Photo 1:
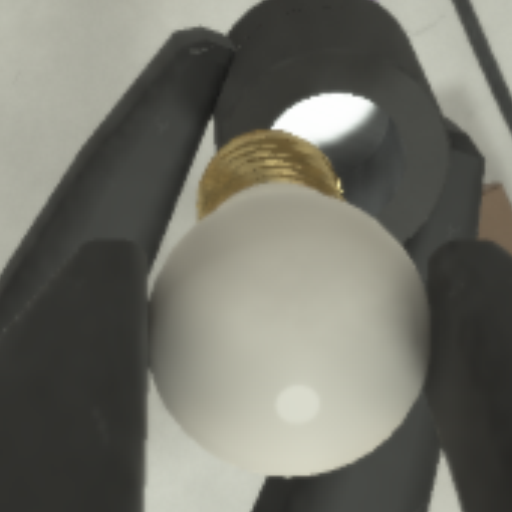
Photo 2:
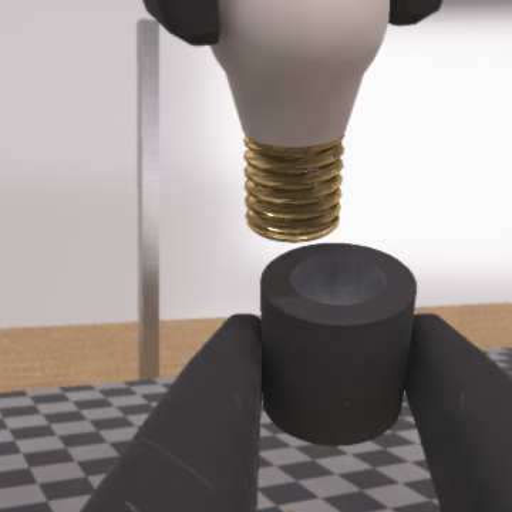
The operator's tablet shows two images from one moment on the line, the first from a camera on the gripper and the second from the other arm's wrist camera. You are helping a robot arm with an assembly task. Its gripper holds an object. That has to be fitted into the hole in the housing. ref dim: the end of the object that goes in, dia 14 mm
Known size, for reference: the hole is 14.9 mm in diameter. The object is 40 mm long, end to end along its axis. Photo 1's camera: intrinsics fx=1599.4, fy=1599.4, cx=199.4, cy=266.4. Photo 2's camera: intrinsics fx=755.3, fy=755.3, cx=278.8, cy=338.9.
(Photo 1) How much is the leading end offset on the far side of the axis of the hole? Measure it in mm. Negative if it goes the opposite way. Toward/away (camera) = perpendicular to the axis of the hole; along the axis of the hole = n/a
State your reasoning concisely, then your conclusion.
Photo 1: leading end at (268, 194), hole at (333, 162)
Photo 2: leading end at (293, 221), hole at (338, 278)
Let g be the gap along the axis, d the offset away from photo 1's camera, and s the offset to the right in photo 1
s ≈ -6.9 mm
In photo 1 it looks 1.4 mm out along the axis: 0.38 g + 0.92 d + 0.05 s = 1.4
In photo 2 it looks 7.9 mm out along the axis: 0.86 g - 0.41 d + 0.32 s = 7.9
Solving: g = 10.6 mm, d = -2.5 mm
=> -2.5
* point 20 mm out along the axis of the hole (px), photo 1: (353, 243)
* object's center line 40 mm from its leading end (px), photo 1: (297, 404)
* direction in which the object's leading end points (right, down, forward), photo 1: [-0.02, -0.43, 0.90]
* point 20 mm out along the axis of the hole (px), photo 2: (344, 155)
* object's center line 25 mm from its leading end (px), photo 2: (295, 41)
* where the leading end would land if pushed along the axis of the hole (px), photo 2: (292, 284)
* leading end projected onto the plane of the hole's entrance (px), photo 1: (262, 154)
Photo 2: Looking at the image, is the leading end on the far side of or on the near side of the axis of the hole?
near side
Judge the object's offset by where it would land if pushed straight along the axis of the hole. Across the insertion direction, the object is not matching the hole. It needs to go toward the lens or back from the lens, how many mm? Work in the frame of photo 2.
Back from the lens, 2.1 mm.
